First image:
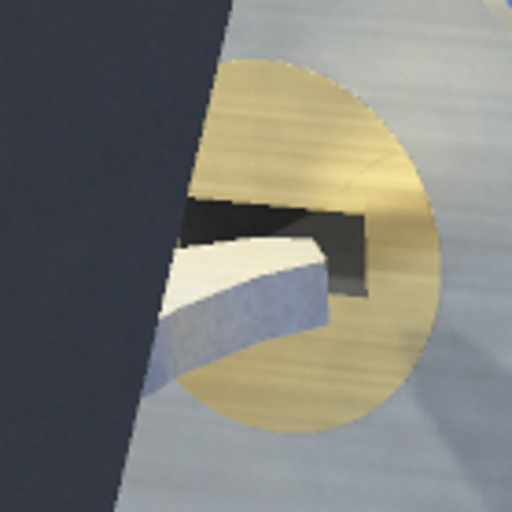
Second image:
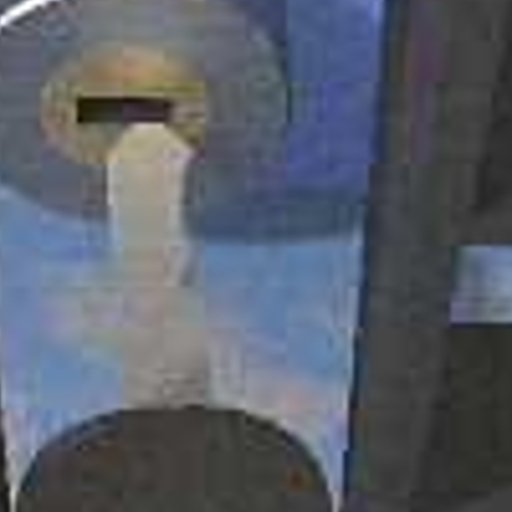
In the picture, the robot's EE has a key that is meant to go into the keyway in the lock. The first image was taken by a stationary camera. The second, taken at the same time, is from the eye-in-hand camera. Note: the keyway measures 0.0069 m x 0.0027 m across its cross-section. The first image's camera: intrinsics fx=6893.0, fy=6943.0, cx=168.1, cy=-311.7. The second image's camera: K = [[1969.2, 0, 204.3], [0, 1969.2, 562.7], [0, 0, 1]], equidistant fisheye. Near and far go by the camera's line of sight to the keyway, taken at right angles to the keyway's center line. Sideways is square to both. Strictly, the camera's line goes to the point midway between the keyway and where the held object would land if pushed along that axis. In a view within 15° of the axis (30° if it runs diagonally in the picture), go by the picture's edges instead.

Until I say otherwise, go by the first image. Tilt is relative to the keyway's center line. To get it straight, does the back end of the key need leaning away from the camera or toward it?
Away from the camera

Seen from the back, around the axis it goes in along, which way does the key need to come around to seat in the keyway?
Clockwise

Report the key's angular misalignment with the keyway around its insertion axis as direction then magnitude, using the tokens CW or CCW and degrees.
CCW 2

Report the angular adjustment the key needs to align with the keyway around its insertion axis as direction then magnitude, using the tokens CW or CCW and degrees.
CW 2

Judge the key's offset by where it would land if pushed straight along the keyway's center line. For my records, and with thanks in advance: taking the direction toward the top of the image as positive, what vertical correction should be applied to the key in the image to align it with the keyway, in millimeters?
+0.9 mm

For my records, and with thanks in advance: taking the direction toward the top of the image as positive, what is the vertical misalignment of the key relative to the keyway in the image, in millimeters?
-0.9 mm

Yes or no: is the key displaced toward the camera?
Yes

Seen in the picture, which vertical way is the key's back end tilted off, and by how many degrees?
Up, 2°
